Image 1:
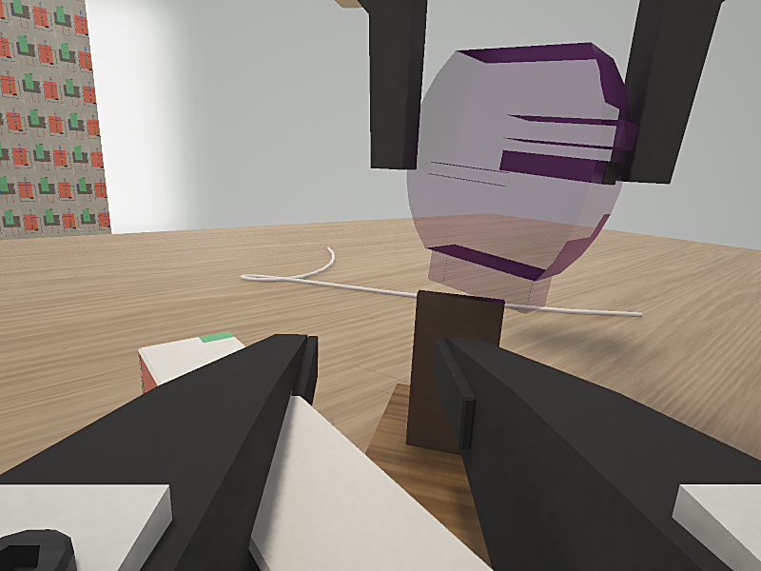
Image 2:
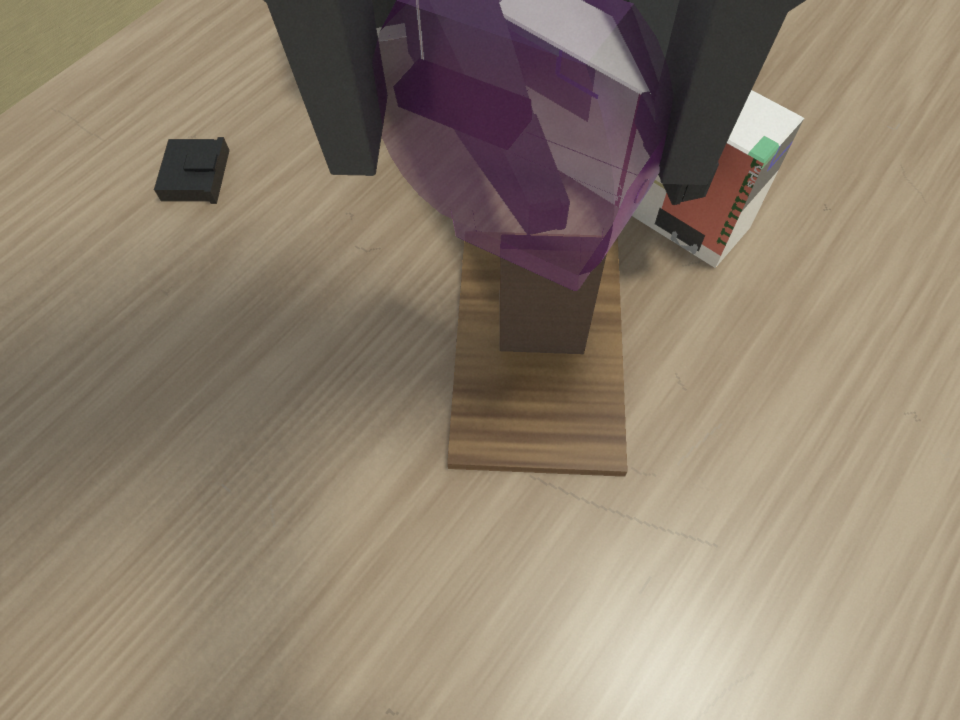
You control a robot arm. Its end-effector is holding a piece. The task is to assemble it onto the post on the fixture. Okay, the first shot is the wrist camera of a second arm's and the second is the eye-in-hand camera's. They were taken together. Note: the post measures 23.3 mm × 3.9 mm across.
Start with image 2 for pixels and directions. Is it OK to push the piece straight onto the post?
Not yet. Swing the piece's rear end 4° to the right, pivoting on its lower end. Turn it 29° anticlockwise, as seen from its rear end. Shift the piece 6 mm to the right and 2 mm away from the viewer. Then guide it straight on.

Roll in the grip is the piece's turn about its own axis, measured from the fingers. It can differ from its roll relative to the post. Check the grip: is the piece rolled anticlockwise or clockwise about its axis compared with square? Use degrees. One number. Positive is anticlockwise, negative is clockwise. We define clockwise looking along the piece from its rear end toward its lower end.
-30

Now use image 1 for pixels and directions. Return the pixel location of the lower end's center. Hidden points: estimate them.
(483, 292)

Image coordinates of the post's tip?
(460, 296)

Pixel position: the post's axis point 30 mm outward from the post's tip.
(472, 182)

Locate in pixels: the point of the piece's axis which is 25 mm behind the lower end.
(501, 199)

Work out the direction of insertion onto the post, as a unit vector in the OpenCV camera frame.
[-0.05, 0.96, 0.27]

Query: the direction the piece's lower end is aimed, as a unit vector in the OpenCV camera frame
[-0.12, 0.95, 0.30]

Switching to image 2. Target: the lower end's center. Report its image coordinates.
(527, 245)

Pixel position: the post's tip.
(553, 243)

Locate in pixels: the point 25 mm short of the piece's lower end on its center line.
(522, 163)

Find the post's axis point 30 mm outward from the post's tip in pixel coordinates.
(565, 144)

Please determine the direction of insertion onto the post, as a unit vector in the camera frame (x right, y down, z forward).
[0.02, 0.46, 0.89]

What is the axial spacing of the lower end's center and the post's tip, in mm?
1 mm

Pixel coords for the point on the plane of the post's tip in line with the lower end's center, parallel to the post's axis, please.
(526, 249)

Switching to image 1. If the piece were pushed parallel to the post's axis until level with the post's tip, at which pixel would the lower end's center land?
(482, 297)

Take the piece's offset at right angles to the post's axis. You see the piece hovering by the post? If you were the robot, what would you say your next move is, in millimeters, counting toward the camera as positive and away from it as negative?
+2 mm
